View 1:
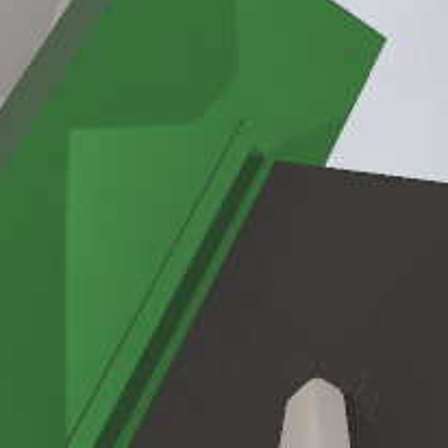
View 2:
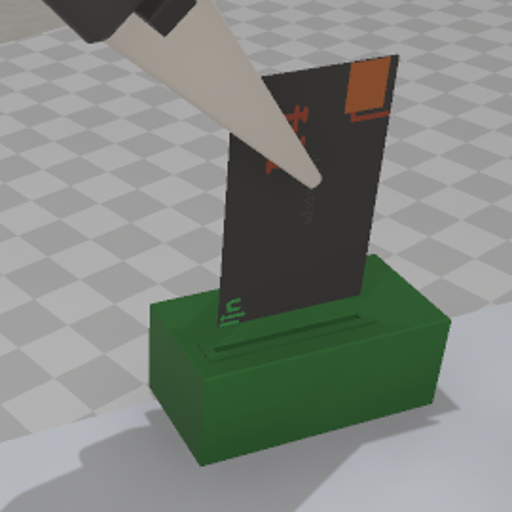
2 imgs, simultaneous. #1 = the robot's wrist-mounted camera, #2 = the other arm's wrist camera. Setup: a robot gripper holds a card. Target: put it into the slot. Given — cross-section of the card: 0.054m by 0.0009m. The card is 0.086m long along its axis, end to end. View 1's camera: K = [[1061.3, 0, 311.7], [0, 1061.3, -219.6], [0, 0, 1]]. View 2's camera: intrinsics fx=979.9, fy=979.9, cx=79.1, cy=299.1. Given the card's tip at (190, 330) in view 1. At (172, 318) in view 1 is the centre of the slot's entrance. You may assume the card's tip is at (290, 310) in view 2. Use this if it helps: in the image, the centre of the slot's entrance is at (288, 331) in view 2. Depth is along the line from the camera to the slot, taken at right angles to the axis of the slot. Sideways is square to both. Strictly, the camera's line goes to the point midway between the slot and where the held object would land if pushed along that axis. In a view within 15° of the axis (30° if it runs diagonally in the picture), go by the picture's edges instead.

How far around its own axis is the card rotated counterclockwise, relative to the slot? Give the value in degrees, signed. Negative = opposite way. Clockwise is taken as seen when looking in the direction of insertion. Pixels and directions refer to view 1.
0
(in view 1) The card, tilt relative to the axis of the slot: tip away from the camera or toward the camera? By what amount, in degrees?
0 degrees
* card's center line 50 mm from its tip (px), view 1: (339, 418)
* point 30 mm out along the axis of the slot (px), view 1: (242, 360)
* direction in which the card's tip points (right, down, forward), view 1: [-0.42, 0.26, 0.87]
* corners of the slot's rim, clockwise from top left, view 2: (212, 347), (356, 312), (361, 317), (215, 352)
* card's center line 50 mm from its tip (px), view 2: (305, 178)
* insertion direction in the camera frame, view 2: [0.03, 0.83, 0.56]
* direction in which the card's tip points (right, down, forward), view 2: [0.03, 0.82, 0.56]
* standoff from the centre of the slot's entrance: 8.9 mm
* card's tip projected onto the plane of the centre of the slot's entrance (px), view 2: (287, 331)
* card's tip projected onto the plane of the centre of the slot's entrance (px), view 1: (171, 319)
